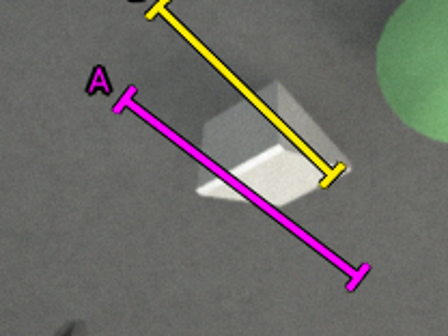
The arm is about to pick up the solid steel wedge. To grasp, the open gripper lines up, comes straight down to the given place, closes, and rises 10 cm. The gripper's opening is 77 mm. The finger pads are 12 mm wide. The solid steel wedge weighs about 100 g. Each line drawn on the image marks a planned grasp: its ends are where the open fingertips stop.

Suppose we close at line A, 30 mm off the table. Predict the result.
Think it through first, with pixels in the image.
Open fingertips: (124, 99) and (358, 277)
Way in: clear.
Between the pads: nothing. They close 5 mm short of it.
Answer: The fingers miss it, and close on air.
